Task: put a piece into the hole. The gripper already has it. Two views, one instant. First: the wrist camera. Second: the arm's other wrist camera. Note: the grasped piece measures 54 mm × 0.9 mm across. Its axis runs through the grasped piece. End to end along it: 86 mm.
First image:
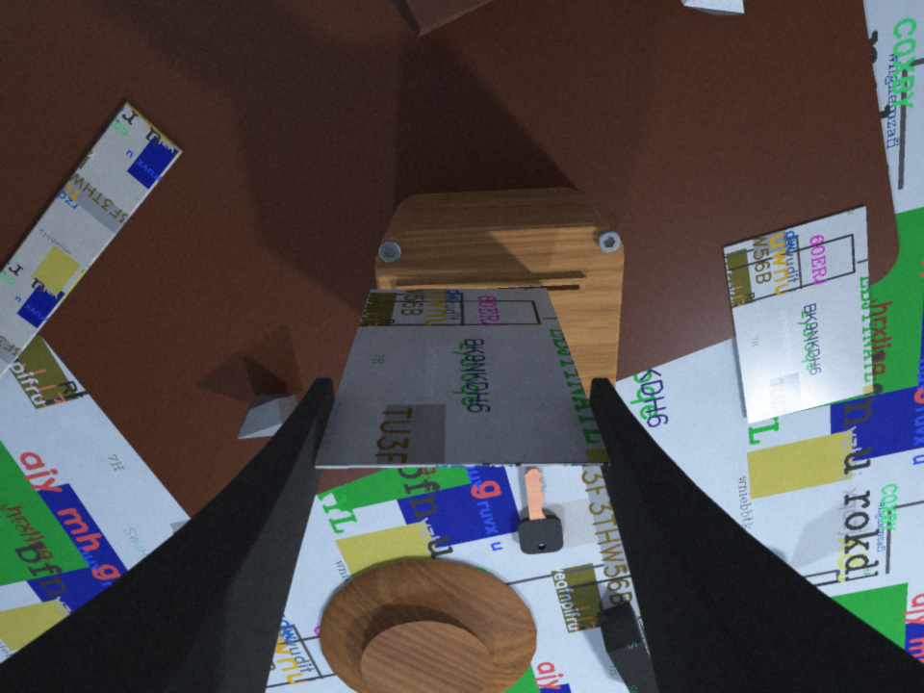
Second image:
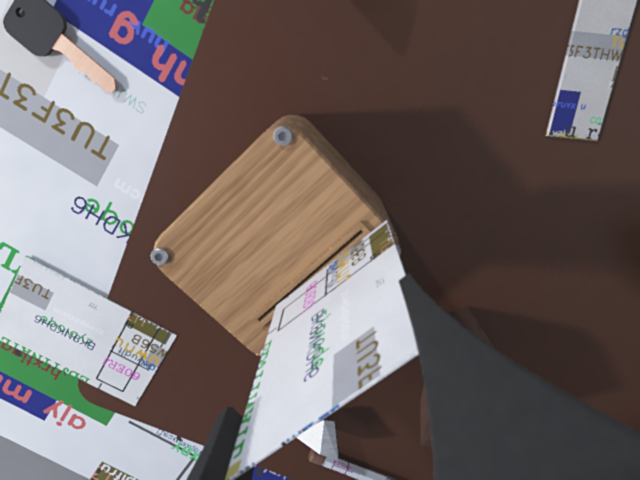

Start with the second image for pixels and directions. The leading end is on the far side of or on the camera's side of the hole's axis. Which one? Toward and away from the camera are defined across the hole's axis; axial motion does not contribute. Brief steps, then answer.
The second image: leading end at (330, 264), hole at (308, 277)
The first image: leading end at (458, 289), hole at (490, 290)
Let g be the gap along the axis, d the offset away from the second image's camera, and s the offset to the right in the second image
s ≈ 8.0 mm
In the second image it looks -5.4 mm out along the axis: 0.4 g + 0.91 d - 0.05 s = -5.4
In the first image it looks -1.5 mm out along the axis: 0.35 g - 0.6 d - 0.72 s = -1.5
Solving: g = 1.6 mm, d = -6.2 mm
Answer: Camera's side

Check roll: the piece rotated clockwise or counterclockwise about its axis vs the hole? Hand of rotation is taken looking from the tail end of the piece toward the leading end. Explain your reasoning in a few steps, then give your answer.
Across its leading end, its midline runs from (279, 304) to (384, 223)
Matched to the hole, that would run from (282, 306) to (382, 220)
So it's rolled about 3° clockwise
Answer: Clockwise

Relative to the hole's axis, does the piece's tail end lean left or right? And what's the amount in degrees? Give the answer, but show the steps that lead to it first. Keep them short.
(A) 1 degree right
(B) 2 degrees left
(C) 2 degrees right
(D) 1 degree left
Leading end at (330, 264)
50 mm back along its center line: (326, 331)
If it were straight, that would be at (331, 333)
The difference has a component of 5.6 px left
At about 3.63 px/mm, that's 5.6 / 3.63 = 1.5 mm
Its tail end leans asin(1.5 / 50) = 2° that way, so its leading end points right
Answer: B
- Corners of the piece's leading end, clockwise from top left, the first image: (375, 288), (541, 288), (541, 290), (375, 291)
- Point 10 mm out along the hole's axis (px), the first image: (492, 302)
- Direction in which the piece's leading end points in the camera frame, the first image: [-0.01, -0.45, 0.89]
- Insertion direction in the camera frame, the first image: [0.00, -0.43, 0.90]
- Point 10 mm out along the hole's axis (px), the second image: (307, 288)
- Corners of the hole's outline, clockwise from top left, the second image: (259, 318), (359, 231), (362, 234), (261, 320)
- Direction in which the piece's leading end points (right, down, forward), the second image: [0.04, -0.31, 0.95]
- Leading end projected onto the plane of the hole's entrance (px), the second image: (330, 263)
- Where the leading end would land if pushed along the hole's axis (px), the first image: (458, 288)
